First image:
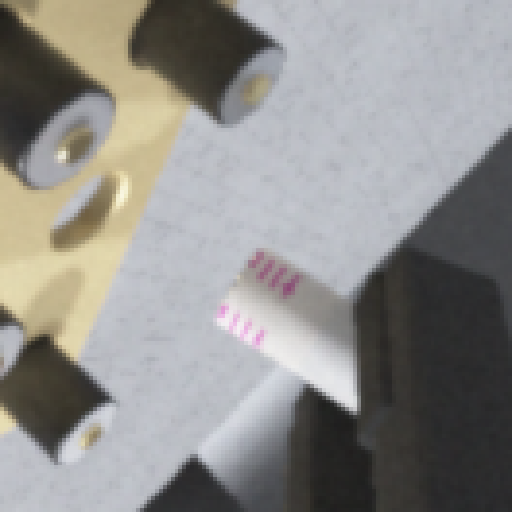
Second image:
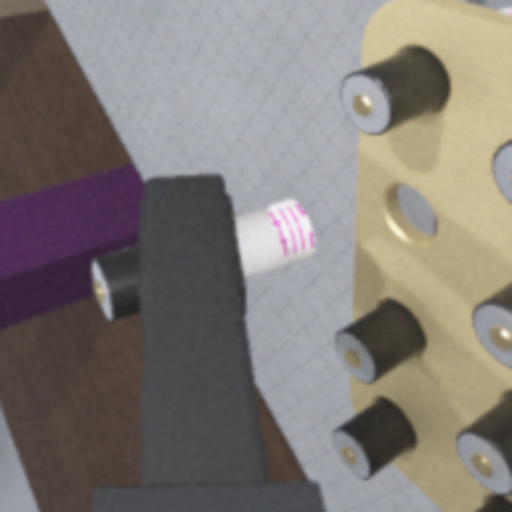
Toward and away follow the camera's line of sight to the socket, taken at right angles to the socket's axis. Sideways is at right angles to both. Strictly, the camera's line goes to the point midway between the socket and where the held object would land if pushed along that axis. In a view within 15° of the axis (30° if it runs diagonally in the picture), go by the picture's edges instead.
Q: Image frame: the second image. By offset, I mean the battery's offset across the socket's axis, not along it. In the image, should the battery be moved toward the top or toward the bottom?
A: Bottom
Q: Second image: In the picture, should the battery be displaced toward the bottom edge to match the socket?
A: Yes
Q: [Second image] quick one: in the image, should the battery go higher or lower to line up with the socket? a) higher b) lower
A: b
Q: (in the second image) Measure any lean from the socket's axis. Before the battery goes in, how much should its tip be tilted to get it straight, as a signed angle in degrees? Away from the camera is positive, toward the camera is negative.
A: +8.3°
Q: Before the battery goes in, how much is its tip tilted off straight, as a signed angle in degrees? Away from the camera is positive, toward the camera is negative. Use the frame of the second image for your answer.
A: -8.3°
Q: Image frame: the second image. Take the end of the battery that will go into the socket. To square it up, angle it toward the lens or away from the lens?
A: Away from the lens
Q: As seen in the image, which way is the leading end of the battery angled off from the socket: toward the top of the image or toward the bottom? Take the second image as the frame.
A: bottom
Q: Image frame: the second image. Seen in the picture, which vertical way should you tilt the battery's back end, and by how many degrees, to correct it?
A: Down, 9.3°
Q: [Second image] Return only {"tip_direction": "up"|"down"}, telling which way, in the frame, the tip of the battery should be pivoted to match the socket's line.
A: {"tip_direction": "up"}
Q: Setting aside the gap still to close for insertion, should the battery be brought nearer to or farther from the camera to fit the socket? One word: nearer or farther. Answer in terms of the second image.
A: nearer
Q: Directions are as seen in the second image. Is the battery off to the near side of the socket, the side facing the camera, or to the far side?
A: far
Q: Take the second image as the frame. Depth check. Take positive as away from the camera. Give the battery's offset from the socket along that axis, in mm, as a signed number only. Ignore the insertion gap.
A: +7.7
